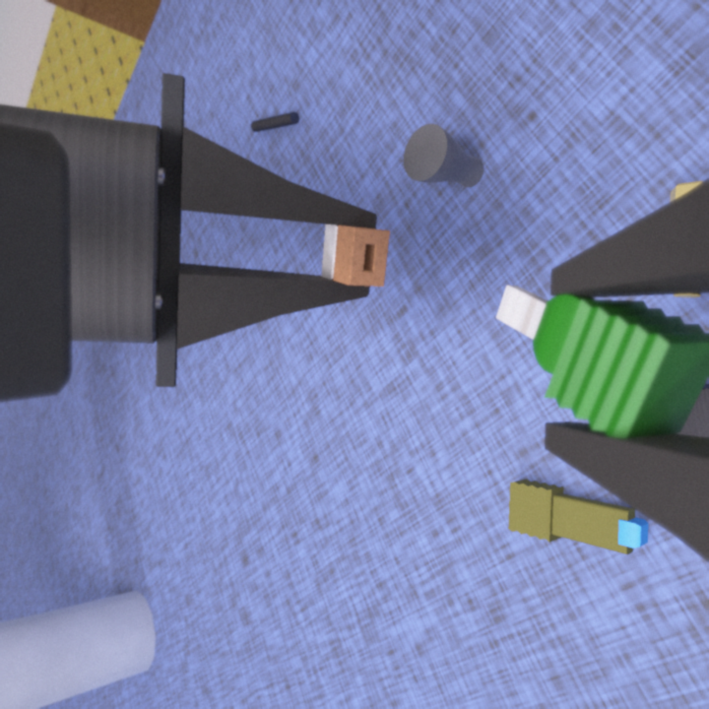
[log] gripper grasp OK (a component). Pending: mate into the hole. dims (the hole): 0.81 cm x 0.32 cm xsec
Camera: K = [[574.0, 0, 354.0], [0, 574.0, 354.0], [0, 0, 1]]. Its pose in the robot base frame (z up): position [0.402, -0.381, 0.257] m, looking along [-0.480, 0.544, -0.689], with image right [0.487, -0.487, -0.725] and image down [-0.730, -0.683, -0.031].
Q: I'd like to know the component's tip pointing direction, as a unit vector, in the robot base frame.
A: [-0.28, 0.95, -0.15]
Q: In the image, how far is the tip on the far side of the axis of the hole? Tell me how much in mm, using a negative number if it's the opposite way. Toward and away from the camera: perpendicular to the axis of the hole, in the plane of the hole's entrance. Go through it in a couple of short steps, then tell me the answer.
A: Tip at [505, 301], hole at [369, 257]
Gap along the axis ≈ 62.6 mm
Pushed straight in, it lands at [373, 269]
Its miss has a component of 5.7 px farther from the camera
Scale that way ≈ 2.85 px/mm
Offset = 5.7 / 2.85 = 2.0 mm
So: 2.0
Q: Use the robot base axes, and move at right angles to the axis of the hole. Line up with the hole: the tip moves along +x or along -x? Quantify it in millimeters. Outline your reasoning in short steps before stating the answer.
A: Move down in the image ≈ -3.2 mm, along [-0.88, -0.47, 0.02]
Move farther from the camera ≈ -2.0 mm, along [0.12, -0.26, -0.96]
x: -3.2 × -0.88 + -2.0 × 0.12 = 2.6 mm
So: +x, 2.6 mm
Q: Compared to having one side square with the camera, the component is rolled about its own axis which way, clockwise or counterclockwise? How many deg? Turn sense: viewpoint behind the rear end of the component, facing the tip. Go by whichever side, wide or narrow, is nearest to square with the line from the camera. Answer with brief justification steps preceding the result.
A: Across its tip, its midline runs from [500, 317] to [511, 284]
Square to the camera, that would run from [496, 317] to [515, 285]
So it's rolled about 18° counterclockwise
So: counterclockwise, 18°
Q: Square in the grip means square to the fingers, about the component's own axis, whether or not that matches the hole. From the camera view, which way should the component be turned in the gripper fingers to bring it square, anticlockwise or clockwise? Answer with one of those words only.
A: clockwise
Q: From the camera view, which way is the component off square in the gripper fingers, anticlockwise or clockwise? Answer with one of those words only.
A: anticlockwise
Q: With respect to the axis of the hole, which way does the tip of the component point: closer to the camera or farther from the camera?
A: closer
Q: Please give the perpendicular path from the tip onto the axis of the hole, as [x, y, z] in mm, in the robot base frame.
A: [2.6, 2.0, 1.9]
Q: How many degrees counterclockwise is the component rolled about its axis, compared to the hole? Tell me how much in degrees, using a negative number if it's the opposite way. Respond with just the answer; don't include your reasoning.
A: -1
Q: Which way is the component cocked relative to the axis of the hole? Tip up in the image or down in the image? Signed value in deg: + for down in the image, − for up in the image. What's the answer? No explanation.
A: -11
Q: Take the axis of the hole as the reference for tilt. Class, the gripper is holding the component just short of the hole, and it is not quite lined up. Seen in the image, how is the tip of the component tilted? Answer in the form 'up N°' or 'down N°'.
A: up 11°
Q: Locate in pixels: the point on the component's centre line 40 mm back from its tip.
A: [673, 391]
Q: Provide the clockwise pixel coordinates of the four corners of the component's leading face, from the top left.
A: [506, 284], [515, 284], [504, 317], [495, 317]
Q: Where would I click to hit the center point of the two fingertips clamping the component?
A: [559, 359]
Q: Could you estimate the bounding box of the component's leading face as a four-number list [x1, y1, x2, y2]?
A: [495, 284, 515, 317]
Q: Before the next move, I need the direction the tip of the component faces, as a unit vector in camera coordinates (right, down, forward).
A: [-0.49, -0.44, 0.76]
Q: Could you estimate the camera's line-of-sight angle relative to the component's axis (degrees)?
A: 50°
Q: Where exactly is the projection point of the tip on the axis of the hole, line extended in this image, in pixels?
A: [502, 285]
